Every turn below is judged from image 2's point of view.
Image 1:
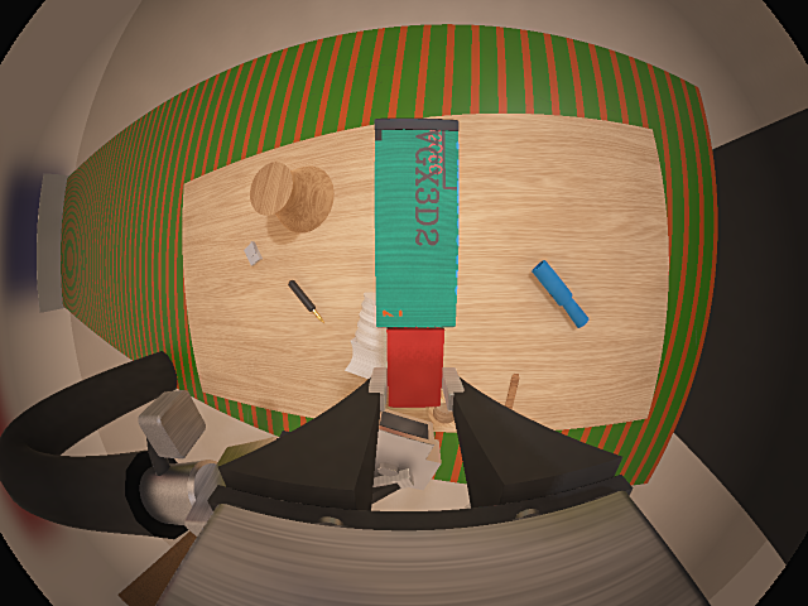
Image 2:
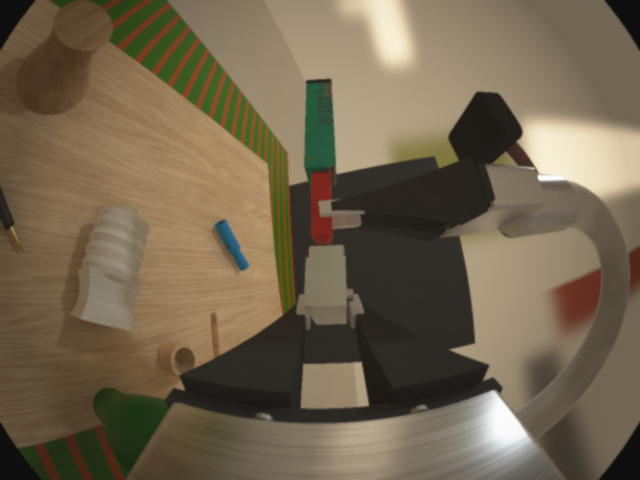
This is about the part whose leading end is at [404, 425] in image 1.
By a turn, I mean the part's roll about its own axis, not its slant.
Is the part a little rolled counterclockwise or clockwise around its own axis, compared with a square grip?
counterclockwise

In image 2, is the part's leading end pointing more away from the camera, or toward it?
away
